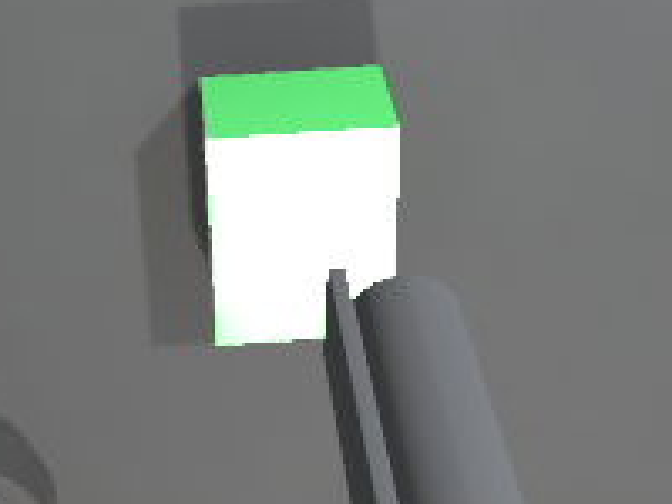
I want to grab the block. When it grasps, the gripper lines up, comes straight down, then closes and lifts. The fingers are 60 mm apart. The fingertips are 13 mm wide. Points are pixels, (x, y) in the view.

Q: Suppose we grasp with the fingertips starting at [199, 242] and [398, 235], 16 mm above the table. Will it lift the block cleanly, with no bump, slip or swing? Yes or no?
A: Yes
